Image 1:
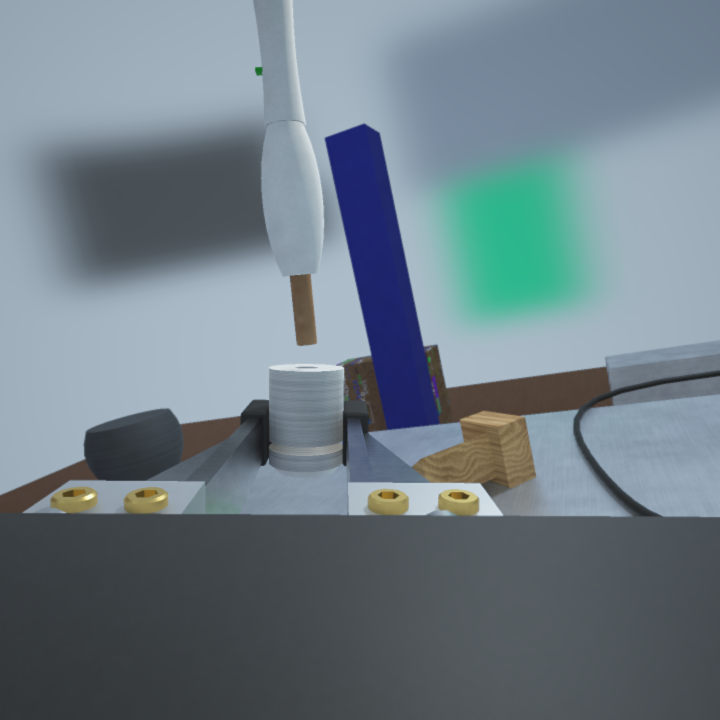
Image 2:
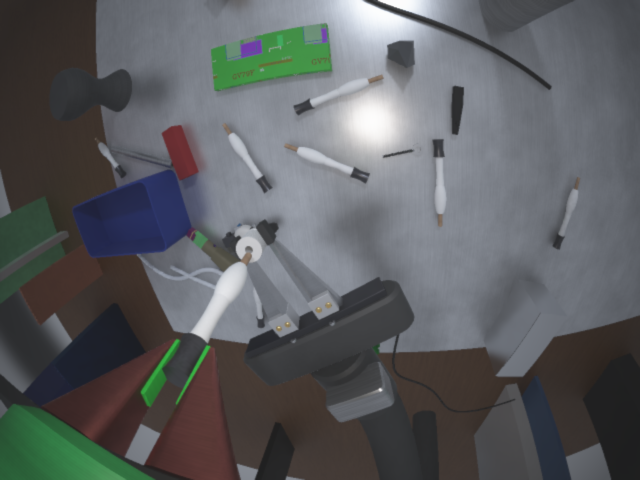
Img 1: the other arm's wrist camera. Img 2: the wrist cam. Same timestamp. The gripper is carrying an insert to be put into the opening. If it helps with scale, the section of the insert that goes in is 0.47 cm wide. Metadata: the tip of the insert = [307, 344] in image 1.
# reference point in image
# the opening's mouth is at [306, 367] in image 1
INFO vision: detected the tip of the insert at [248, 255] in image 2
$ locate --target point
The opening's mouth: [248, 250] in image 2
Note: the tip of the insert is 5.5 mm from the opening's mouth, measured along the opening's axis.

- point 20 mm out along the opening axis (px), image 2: [240, 261]

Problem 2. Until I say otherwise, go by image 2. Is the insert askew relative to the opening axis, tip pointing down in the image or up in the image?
up

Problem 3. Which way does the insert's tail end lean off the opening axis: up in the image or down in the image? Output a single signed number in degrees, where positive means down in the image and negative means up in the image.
+6
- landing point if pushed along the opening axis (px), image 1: [306, 368]

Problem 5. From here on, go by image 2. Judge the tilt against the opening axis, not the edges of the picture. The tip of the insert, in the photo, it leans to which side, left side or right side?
right

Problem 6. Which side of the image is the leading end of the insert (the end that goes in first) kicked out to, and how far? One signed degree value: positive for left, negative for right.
-3°
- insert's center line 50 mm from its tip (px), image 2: [218, 304]

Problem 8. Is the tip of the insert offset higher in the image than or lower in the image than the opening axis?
lower

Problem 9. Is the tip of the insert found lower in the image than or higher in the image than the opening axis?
lower
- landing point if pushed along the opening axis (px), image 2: [250, 252]

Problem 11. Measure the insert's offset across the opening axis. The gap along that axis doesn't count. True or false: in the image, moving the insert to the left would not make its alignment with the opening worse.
True

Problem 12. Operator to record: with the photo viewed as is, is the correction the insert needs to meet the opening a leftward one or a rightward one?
Leftward
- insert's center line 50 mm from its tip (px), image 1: [284, 113]
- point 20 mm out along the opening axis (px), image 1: [307, 280]

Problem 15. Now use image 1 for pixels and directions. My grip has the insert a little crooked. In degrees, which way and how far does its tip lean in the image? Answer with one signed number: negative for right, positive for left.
-6°

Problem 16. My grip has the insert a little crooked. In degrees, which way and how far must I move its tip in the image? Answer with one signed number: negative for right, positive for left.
6°
